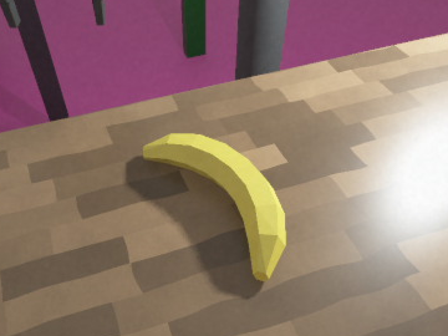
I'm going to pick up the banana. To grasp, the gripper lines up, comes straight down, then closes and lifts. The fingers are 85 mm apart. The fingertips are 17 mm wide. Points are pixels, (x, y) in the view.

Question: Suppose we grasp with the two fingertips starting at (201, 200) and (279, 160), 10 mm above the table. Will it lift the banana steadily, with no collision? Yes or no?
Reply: Yes
